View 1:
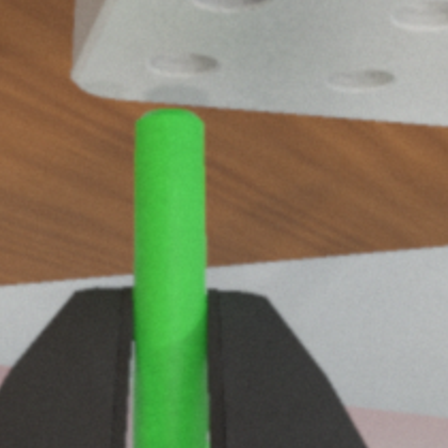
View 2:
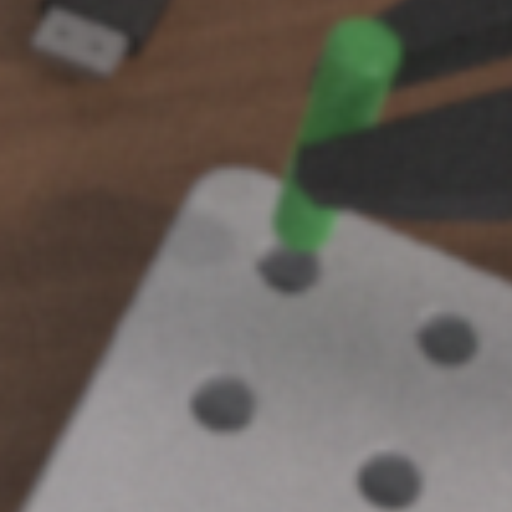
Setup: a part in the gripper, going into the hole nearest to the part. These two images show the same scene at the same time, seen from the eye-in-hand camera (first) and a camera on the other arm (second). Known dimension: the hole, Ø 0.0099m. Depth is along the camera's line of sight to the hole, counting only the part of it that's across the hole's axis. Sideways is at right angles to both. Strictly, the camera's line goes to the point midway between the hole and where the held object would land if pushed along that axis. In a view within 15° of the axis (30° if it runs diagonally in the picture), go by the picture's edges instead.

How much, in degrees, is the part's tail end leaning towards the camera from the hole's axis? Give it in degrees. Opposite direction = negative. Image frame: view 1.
-0.2
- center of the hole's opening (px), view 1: [183, 65]
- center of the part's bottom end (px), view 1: [169, 116]
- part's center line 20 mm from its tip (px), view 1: [169, 261]
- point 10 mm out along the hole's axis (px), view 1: [182, 133]
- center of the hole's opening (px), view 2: [288, 264]
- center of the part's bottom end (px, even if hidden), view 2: [300, 228]
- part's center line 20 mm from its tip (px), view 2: [327, 153]
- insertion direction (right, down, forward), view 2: [-0.02, 0.47, 0.88]
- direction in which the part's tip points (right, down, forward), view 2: [-0.01, 0.45, 0.89]
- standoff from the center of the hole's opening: 7.6 mm
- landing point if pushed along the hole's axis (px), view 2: [290, 255]
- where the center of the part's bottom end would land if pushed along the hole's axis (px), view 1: [170, 65]
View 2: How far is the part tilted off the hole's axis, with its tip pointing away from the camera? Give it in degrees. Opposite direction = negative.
1.0
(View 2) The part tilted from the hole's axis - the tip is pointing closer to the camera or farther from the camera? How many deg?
1.0° farther
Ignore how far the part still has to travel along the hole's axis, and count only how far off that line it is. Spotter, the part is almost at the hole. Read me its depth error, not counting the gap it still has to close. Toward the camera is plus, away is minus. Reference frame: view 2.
-1.9 mm
